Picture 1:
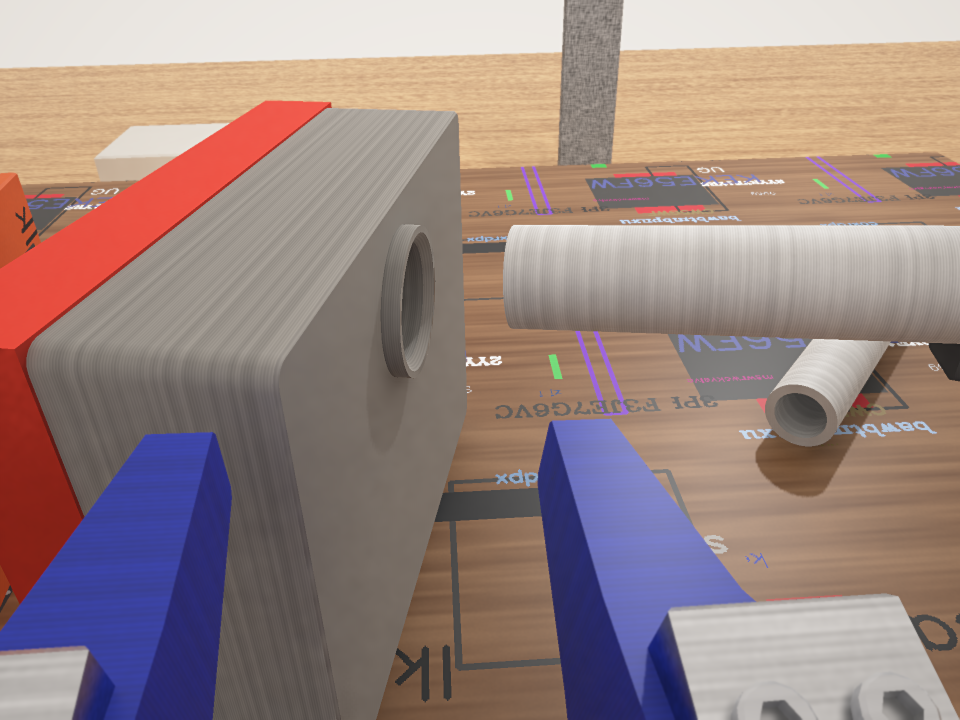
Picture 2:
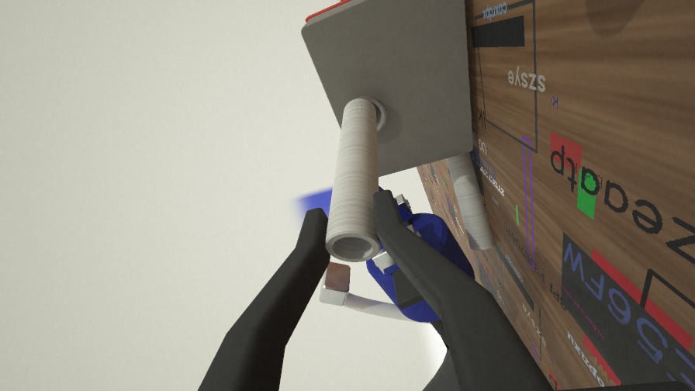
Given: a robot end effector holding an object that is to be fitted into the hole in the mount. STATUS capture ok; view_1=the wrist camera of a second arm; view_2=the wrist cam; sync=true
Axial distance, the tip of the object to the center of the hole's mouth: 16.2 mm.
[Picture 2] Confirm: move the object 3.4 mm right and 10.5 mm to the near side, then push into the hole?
No. That move goes the wrong way. Tilt the object's tail end 3 degrees right and 5 degrees to the near side, pivoting on its tip. Shift the object 3.4 mm right and 10.5 mm to the far side. Then guide it straight in.

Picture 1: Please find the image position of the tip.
(513, 277)

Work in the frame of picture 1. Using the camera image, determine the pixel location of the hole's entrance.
(419, 302)

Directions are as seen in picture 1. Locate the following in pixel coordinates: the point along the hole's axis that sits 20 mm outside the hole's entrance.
(527, 309)

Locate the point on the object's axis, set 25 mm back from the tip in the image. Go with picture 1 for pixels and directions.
(646, 279)

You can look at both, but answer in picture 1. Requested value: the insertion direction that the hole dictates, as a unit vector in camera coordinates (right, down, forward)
[-0.99, -0.07, 0.14]

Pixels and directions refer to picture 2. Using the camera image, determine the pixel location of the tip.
(359, 114)

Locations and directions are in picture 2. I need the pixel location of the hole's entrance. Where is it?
(365, 118)

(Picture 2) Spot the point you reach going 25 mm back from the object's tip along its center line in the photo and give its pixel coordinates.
(358, 137)

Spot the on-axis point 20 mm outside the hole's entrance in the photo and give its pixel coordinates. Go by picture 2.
(366, 132)

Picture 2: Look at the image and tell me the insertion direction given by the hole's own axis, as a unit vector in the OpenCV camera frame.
[0.00, -0.65, 0.76]

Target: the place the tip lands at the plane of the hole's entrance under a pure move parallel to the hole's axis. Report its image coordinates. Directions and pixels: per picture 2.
(359, 103)

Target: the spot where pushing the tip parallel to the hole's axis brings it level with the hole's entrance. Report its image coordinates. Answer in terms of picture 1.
(431, 272)
